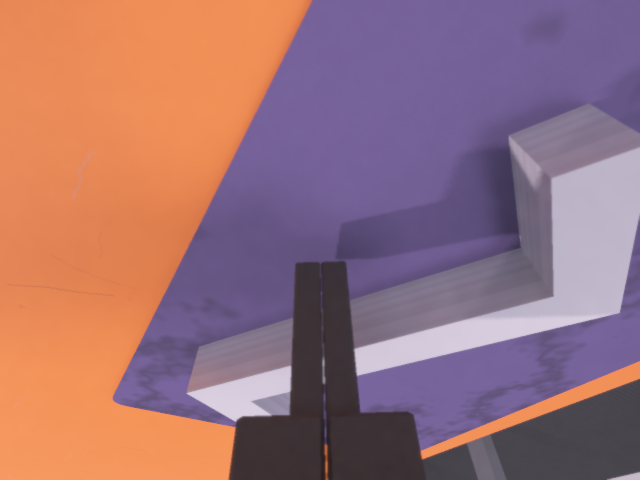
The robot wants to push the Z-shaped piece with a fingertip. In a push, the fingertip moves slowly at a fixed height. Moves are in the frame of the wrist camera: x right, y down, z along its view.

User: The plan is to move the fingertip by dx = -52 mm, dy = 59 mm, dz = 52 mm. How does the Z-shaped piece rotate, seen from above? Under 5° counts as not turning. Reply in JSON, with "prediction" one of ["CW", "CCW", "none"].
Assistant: {"prediction": "CCW"}
